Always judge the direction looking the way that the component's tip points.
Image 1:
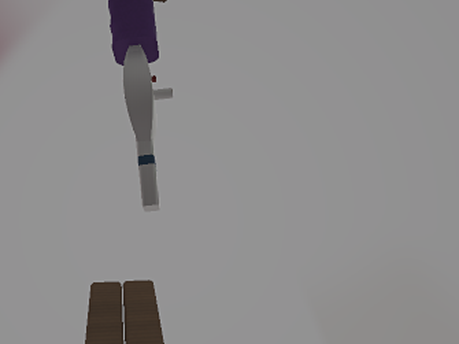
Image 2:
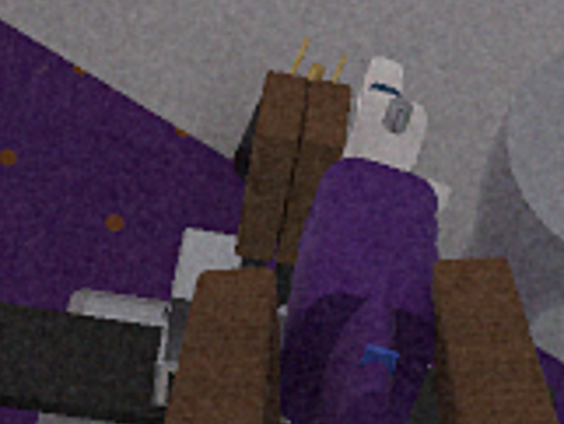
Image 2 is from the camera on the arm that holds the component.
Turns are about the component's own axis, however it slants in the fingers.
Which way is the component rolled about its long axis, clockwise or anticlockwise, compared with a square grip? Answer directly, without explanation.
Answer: clockwise
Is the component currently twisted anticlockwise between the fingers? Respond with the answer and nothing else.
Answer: no
